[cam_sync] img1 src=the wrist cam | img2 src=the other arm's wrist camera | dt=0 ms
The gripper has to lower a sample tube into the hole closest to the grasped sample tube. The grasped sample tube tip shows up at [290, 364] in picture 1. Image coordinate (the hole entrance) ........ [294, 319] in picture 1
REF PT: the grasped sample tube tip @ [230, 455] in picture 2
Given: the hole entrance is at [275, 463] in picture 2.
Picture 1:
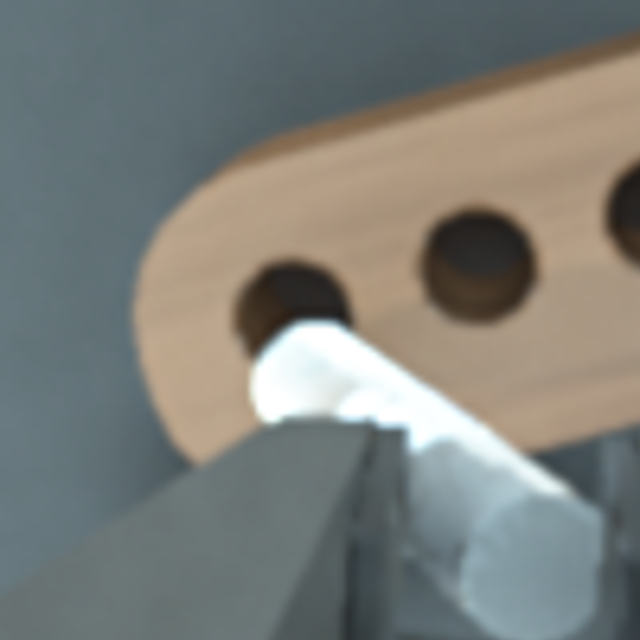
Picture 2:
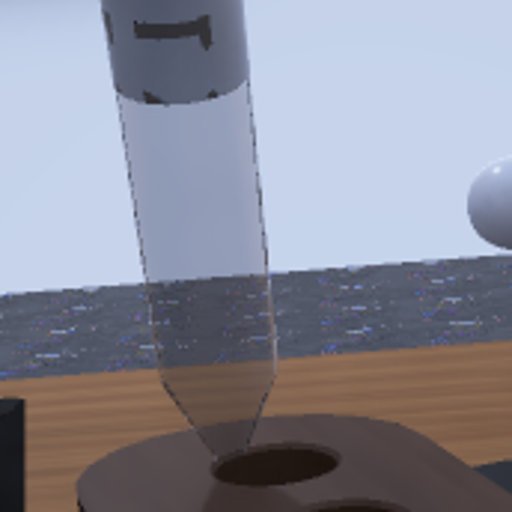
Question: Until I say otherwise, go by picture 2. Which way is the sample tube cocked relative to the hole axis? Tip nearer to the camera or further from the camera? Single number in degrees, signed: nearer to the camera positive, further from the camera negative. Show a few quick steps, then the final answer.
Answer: If it were straight, the sample tube would be seen about 72° from end-on
It's seen about 54° from end-on
Its tail end leans 72 - 54 = 18° nearer to the camera, so its tip points further from the camera
Answer: -18
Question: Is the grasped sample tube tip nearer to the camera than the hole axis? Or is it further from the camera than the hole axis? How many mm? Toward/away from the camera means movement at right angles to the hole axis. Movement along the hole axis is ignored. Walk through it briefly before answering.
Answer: Tip at [230, 455], hole at [275, 463]
Gap along the axis ≈ 0.9 mm
Pushed straight in, it lands at [231, 466]
Its miss has a component of 1.4 px further from the camera
Scale that way ≈ 4.03 px/mm
Offset = 1.4 / 4.03 = 0.3 mm
Answer: Further, 0.3 mm
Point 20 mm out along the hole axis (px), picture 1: [269, 365]
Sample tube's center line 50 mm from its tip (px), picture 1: [475, 516]
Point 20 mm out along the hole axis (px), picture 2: [251, 207]
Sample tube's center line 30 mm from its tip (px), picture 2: [183, 91]
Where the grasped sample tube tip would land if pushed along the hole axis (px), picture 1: [291, 362]
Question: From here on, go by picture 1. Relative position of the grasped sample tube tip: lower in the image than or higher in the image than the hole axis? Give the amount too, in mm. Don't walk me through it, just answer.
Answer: Lower, 3.5 mm
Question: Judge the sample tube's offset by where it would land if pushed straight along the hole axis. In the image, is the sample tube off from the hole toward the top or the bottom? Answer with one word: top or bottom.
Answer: bottom
